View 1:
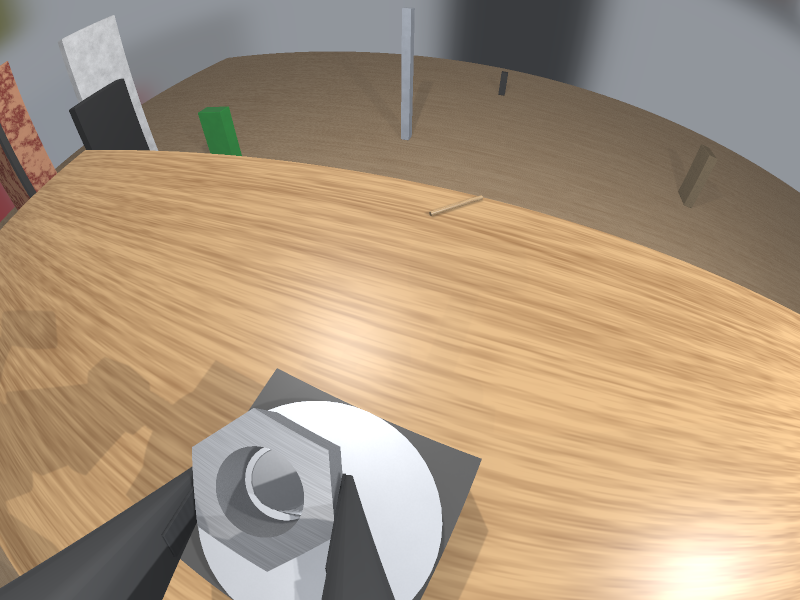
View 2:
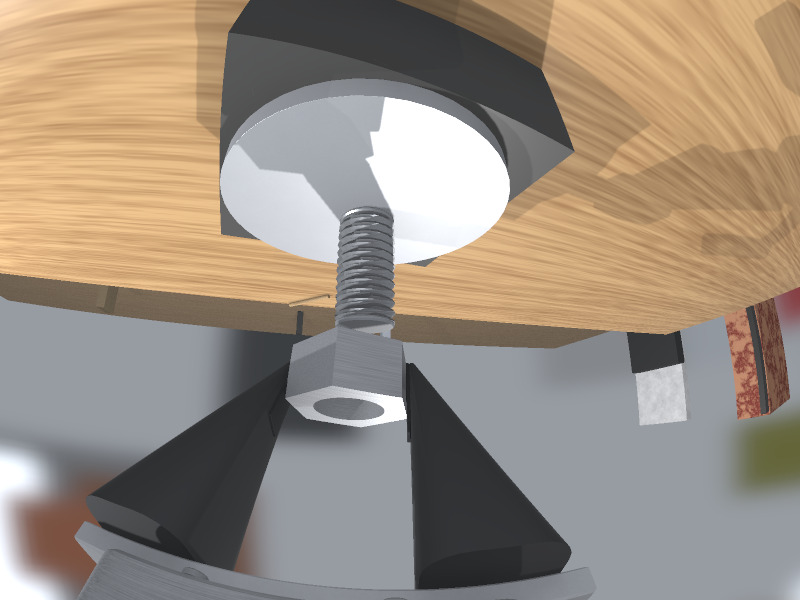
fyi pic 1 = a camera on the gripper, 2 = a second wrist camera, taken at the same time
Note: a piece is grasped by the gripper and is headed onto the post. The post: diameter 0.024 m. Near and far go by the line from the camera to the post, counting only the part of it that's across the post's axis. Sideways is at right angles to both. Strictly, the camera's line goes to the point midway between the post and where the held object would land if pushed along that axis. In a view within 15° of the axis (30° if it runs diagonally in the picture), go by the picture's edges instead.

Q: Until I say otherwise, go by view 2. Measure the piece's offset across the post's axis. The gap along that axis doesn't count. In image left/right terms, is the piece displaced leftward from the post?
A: Yes
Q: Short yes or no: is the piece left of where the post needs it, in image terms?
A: Yes
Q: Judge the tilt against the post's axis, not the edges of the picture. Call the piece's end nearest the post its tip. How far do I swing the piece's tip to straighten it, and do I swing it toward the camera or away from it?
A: 17.2°, toward the camera
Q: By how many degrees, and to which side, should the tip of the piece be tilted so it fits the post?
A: 2.6° to the left
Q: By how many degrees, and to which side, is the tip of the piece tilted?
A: 2.6° to the right
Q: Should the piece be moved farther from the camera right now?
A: Yes
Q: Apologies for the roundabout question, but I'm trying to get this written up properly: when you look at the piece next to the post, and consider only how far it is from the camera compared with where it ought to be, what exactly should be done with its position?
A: Move it farther from the camera
